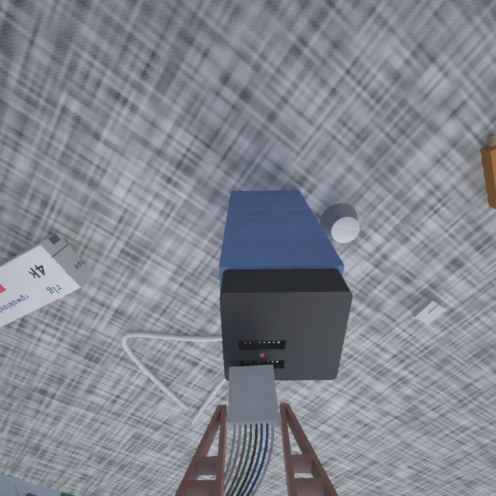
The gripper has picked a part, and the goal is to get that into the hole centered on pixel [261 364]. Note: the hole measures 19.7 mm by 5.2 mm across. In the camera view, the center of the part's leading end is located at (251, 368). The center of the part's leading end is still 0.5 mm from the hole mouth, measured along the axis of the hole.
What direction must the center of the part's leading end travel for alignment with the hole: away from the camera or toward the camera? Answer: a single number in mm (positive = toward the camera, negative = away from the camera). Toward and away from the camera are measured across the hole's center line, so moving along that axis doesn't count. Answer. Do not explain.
1.5
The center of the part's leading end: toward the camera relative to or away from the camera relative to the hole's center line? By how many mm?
away, 1.5 mm
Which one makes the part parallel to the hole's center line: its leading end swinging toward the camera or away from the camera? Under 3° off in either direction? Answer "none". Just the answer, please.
away
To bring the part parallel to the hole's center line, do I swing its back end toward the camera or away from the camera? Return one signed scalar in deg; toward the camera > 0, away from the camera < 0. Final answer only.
6
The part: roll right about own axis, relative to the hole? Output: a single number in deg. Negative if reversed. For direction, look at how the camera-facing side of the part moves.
-2
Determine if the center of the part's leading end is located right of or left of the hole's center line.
left
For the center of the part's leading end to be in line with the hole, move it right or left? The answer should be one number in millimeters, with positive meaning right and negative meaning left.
4.7
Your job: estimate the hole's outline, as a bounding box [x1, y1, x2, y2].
[239, 360, 284, 369]
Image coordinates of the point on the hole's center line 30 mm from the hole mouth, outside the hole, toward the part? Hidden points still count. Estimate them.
(266, 435)
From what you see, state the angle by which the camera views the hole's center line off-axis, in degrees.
49°
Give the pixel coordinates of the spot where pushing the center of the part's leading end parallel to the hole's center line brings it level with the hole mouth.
(251, 367)
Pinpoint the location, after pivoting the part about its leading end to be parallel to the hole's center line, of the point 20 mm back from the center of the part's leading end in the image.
(252, 412)
